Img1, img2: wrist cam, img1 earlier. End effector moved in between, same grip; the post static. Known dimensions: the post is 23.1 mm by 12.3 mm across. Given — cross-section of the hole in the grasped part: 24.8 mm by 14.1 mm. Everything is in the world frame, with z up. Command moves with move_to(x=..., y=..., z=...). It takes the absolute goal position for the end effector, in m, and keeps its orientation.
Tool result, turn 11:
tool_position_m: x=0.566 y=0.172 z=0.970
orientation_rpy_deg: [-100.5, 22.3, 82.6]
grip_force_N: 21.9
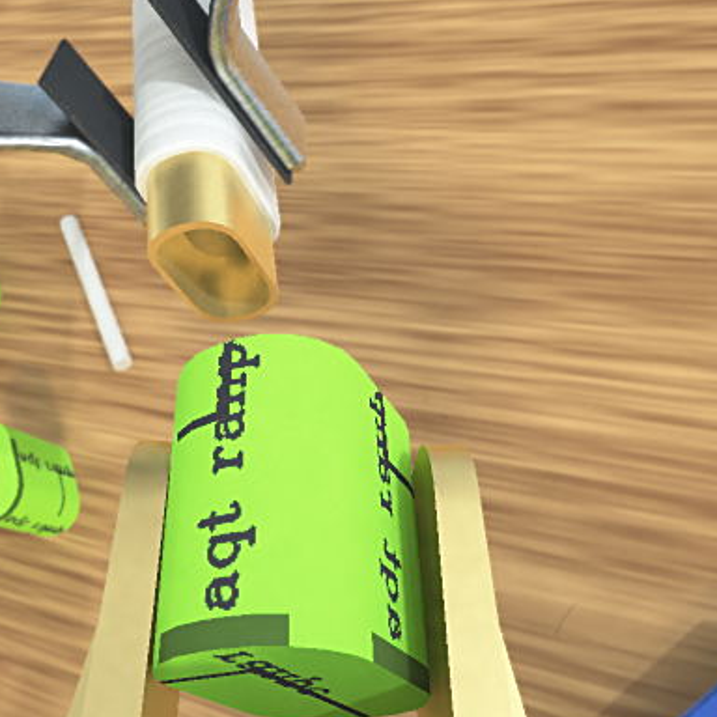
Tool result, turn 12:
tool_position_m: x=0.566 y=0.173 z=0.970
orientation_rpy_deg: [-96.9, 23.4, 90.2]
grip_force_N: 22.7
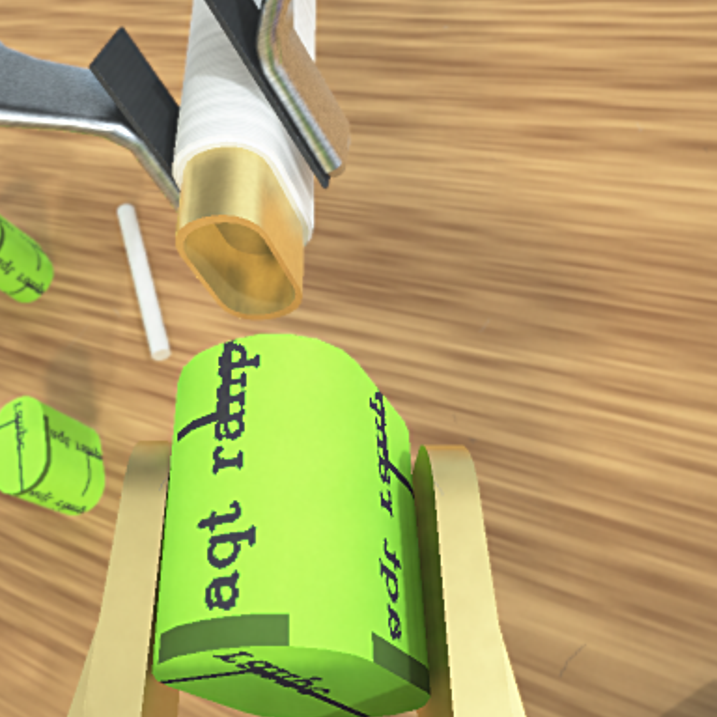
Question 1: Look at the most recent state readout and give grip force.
22.7 N
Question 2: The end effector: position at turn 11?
x=0.566 y=0.172 z=0.970
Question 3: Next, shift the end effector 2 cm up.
move_to(x=0.566, y=0.173, z=0.990)
